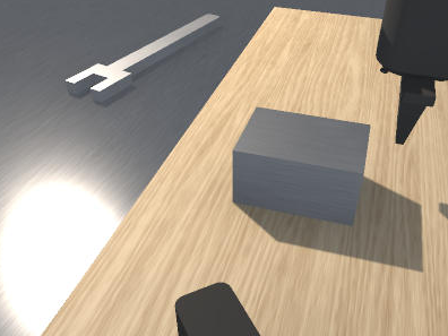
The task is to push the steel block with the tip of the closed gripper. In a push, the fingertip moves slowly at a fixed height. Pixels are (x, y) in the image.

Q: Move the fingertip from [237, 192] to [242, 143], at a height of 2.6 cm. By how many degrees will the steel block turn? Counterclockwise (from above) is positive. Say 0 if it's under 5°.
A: -40
